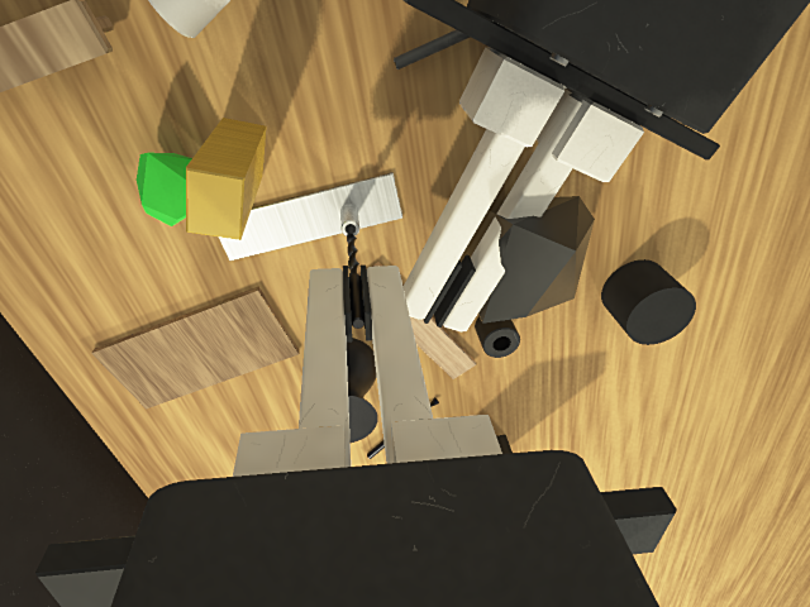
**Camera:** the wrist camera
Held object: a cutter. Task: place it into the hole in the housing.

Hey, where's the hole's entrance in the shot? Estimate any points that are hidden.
(350, 229)
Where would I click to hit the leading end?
(351, 236)
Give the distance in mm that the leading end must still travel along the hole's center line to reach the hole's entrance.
0.1 mm
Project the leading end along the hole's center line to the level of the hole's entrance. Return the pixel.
(351, 235)
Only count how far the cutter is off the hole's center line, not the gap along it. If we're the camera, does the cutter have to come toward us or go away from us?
toward us
